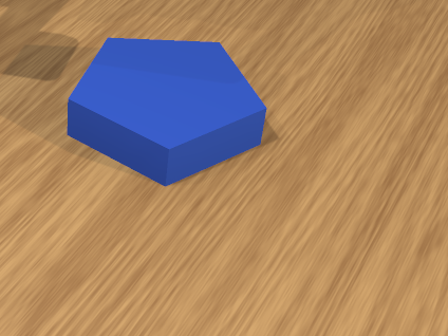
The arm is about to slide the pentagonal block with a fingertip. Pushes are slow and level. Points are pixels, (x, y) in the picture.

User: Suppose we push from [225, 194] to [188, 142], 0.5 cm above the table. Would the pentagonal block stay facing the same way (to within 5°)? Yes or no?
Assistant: Yes
